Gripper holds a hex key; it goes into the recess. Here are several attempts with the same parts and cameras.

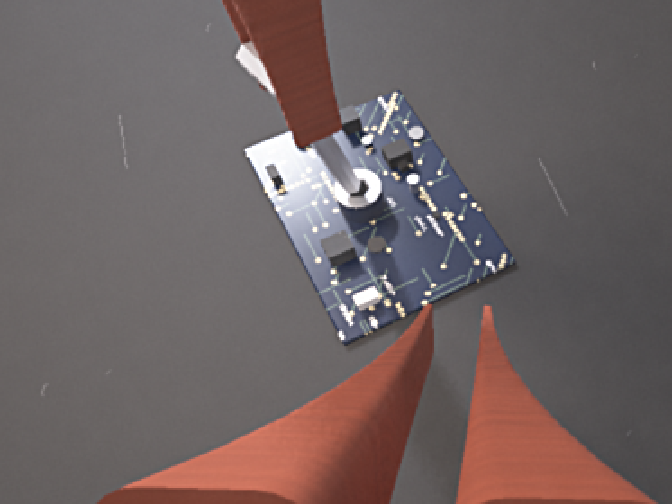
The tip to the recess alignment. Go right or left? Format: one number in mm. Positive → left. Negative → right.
-2.2
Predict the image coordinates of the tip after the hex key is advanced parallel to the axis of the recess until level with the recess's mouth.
(352, 190)
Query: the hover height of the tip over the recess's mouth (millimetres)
2.9 mm

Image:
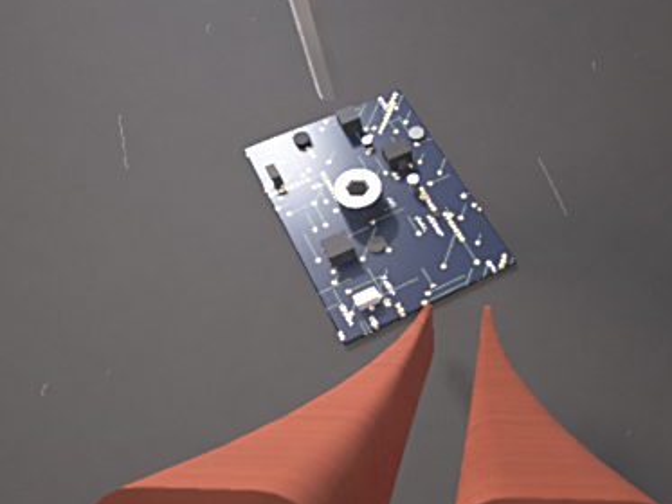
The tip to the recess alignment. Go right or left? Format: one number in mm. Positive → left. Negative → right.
0.0
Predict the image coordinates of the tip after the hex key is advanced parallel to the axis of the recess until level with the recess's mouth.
(357, 187)
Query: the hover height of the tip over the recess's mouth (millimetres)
46.1 mm

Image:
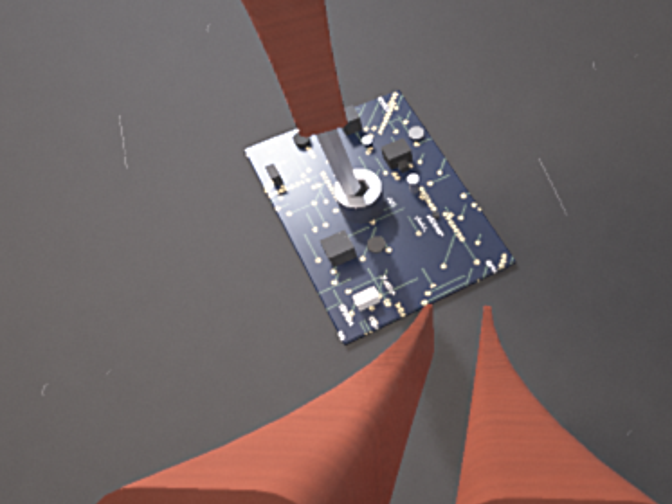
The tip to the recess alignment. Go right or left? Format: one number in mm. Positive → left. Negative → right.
-2.7
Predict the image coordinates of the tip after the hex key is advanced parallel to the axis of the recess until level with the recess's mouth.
(350, 188)
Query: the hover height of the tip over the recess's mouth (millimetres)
0.7 mm

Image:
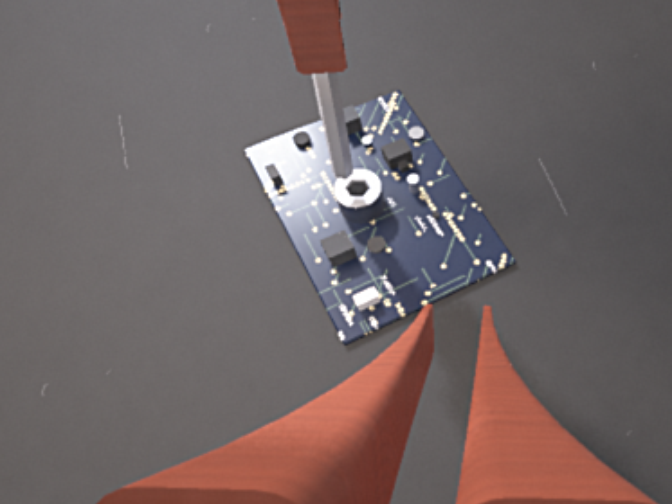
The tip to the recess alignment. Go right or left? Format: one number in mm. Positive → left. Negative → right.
-3.7
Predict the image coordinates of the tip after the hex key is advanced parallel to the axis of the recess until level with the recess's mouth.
(347, 187)
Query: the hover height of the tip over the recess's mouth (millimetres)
8.0 mm

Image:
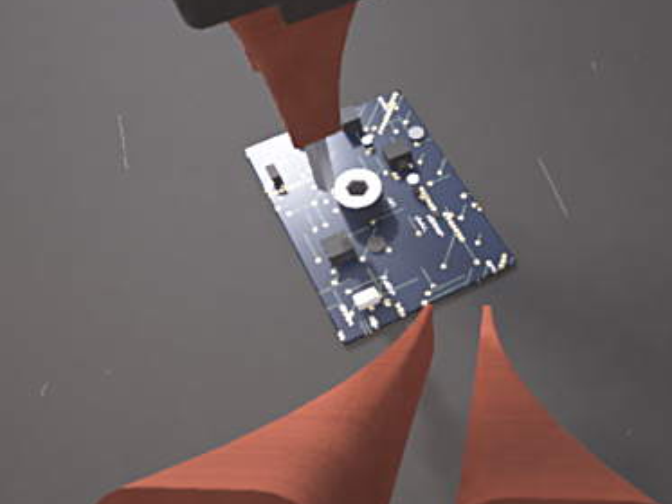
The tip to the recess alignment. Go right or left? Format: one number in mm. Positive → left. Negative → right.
-10.8
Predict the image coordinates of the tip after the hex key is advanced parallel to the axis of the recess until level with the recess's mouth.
(331, 199)
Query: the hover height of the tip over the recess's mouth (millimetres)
9.8 mm

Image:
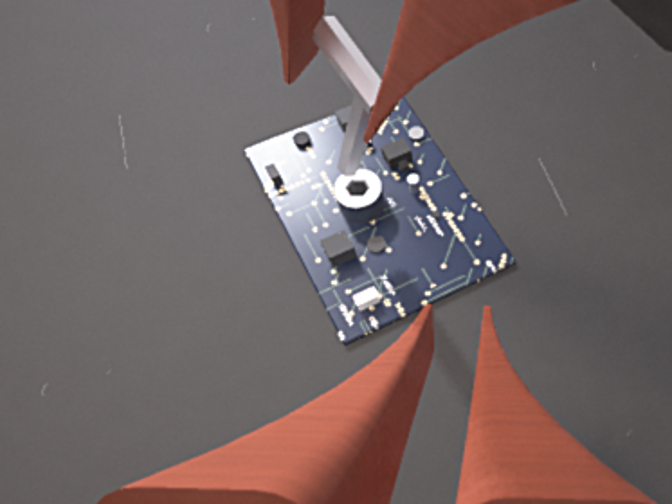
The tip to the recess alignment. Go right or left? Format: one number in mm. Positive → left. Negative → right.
-1.3
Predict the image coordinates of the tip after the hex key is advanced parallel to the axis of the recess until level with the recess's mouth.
(356, 194)
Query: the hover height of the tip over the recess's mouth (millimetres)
15.4 mm
